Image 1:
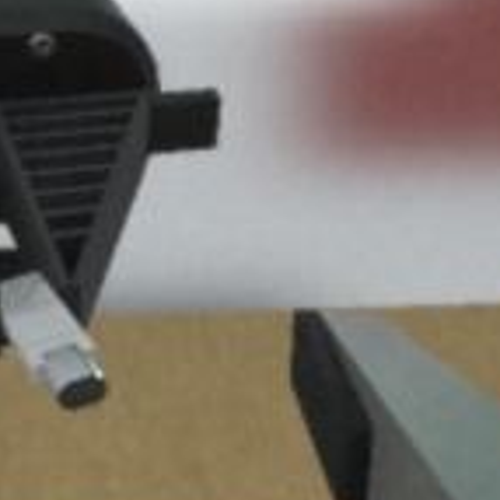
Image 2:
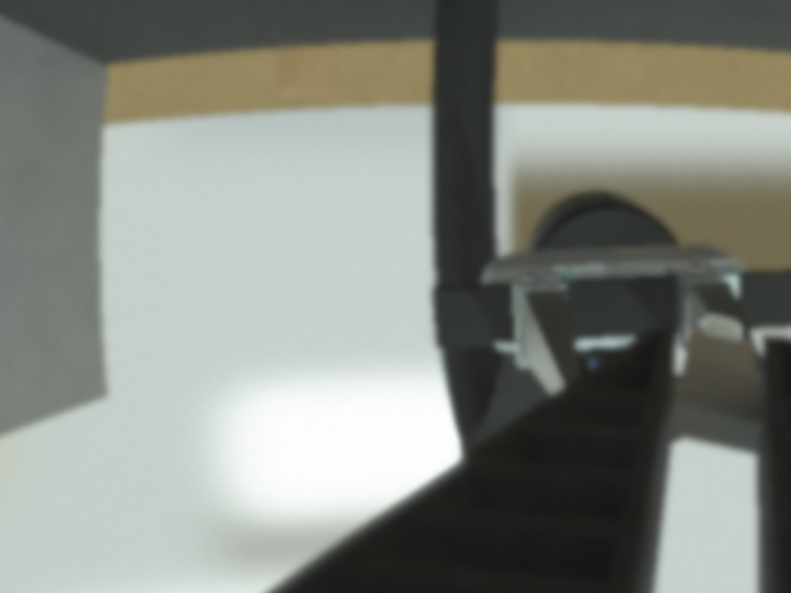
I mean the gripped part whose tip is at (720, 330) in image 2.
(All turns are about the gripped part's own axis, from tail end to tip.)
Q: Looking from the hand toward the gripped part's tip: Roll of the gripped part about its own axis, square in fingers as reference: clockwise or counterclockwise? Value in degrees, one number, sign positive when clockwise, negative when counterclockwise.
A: 11
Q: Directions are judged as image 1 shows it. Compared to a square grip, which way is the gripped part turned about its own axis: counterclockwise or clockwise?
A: Counterclockwise
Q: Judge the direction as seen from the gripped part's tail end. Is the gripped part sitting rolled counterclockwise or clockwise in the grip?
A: Clockwise
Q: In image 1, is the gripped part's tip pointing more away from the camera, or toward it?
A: Toward
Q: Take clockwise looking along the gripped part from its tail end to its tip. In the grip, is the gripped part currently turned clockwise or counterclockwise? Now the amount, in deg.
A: Clockwise, 11 degrees
